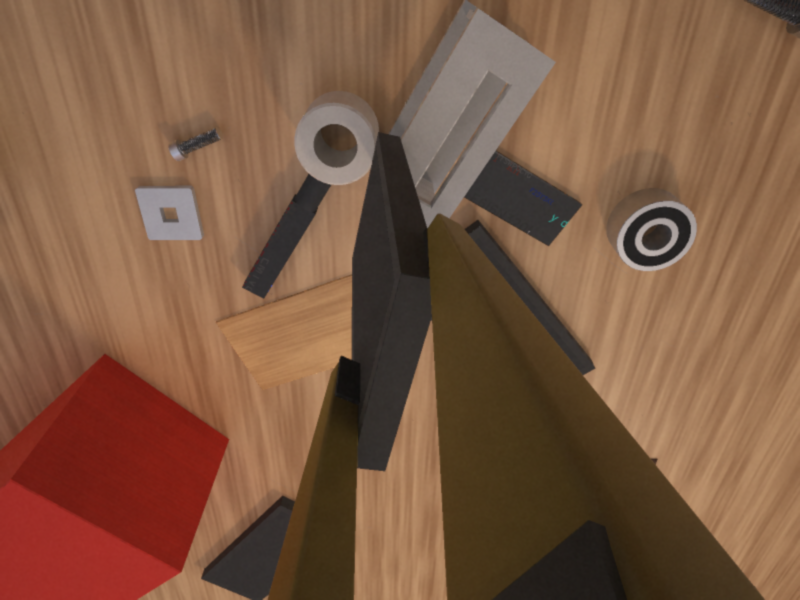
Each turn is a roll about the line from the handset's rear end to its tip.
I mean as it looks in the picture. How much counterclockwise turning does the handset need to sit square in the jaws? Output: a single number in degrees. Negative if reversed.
-17

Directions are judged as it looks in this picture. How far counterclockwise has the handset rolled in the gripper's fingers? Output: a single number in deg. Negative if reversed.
17
